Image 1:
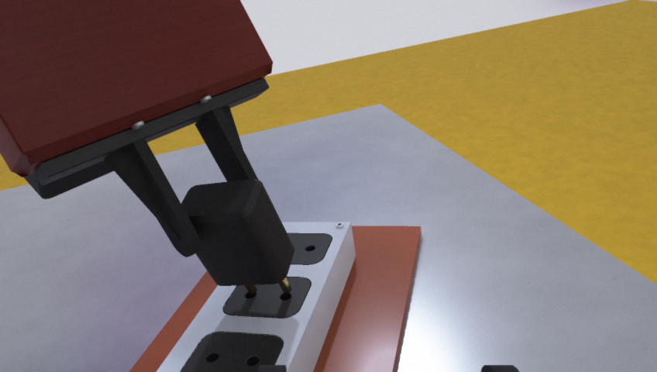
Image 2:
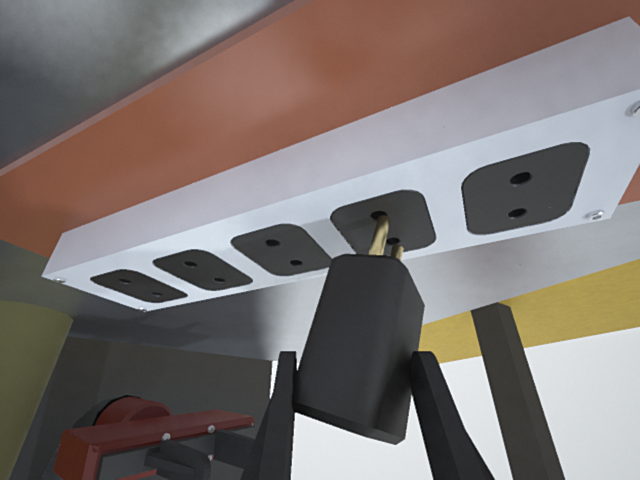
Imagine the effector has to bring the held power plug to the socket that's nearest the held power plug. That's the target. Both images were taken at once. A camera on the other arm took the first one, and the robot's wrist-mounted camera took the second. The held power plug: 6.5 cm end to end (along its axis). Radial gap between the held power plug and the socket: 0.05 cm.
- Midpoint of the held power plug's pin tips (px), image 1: [270, 291]
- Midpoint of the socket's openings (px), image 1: [267, 295]
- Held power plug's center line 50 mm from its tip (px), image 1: [229, 222]
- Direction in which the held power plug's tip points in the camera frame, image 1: [0.29, 0.73, 0.62]
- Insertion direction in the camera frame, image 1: [0.15, 0.90, 0.42]
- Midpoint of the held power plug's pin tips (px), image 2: [391, 233]
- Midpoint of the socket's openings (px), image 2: [385, 229]
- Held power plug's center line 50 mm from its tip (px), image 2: [360, 374]
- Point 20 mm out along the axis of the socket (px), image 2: [392, 279]
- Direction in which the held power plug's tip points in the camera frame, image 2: [0.29, -0.85, 0.45]
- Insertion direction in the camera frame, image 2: [0.00, -0.86, 0.51]
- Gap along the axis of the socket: 1.4 mm
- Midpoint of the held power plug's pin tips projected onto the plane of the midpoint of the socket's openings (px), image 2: [391, 230]
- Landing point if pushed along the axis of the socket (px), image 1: [270, 293]

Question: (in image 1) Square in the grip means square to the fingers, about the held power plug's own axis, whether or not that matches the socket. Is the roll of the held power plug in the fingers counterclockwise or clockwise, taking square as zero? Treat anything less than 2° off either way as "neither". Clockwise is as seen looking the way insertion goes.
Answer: Counterclockwise

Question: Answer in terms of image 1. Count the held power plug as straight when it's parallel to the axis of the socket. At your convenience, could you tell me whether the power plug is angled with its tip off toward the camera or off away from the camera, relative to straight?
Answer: Away

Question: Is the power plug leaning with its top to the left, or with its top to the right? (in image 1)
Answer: Top to the left

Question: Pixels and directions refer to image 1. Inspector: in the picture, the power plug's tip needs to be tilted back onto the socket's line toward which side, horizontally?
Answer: Left

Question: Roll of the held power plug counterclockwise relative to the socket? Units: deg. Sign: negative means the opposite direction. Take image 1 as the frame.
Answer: 1

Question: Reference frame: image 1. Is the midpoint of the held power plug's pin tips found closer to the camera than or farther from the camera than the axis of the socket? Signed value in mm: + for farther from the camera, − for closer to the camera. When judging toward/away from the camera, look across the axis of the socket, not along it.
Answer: 1.0

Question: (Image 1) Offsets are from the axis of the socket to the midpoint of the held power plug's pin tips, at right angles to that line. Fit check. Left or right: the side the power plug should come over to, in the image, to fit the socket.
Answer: Left

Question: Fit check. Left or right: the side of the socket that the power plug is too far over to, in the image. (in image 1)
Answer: Right
